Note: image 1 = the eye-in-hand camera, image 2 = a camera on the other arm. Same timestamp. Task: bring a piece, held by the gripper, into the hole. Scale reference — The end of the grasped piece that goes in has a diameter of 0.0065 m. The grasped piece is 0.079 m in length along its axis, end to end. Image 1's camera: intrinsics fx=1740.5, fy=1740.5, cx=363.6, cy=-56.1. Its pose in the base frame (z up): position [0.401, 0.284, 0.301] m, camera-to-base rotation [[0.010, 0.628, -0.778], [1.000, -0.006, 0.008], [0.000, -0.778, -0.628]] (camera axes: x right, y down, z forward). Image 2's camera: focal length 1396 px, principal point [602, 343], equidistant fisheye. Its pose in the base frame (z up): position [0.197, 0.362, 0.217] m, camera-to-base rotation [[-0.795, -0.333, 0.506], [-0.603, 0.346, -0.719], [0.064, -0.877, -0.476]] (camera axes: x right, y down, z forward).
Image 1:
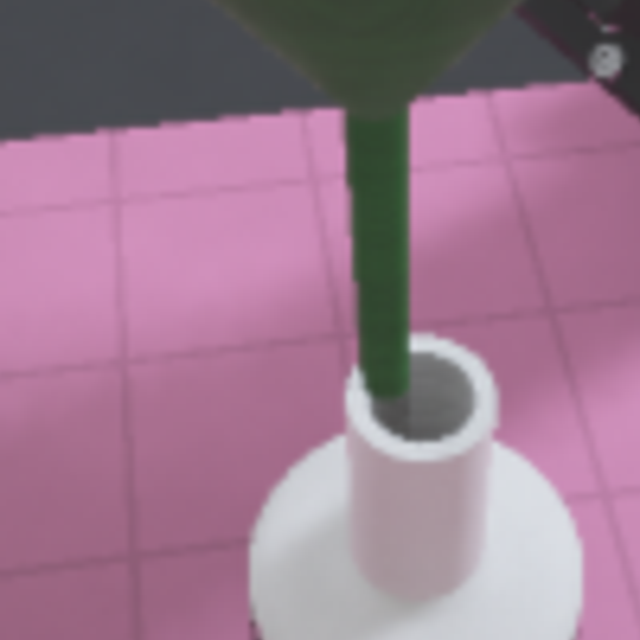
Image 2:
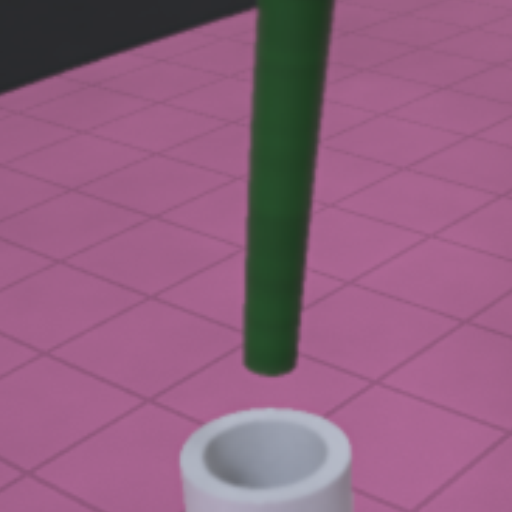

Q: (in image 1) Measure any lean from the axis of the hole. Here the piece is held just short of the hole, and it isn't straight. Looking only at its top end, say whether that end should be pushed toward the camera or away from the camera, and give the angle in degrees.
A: Toward the camera, 6.4°
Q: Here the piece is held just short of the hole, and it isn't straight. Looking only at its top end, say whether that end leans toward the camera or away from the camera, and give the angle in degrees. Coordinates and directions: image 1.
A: Away from the camera, 6.4°
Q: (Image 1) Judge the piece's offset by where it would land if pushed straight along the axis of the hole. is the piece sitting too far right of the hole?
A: no
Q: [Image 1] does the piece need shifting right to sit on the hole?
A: yes
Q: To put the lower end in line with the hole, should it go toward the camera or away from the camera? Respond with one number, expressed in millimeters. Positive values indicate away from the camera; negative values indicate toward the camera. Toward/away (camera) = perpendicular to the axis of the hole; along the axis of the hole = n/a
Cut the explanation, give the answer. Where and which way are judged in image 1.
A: 3.5
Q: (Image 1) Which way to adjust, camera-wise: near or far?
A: Far.
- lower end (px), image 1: [385, 382]
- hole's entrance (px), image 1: [421, 396]
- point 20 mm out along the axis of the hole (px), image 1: [425, 275]
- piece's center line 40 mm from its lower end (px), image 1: [375, 75]
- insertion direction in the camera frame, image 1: [0.00, 0.78, 0.63]
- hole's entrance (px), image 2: [265, 453]
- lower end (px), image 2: [269, 361]
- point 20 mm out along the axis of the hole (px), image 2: [253, 261]
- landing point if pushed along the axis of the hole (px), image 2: [273, 424]
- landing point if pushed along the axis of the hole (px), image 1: [384, 422]
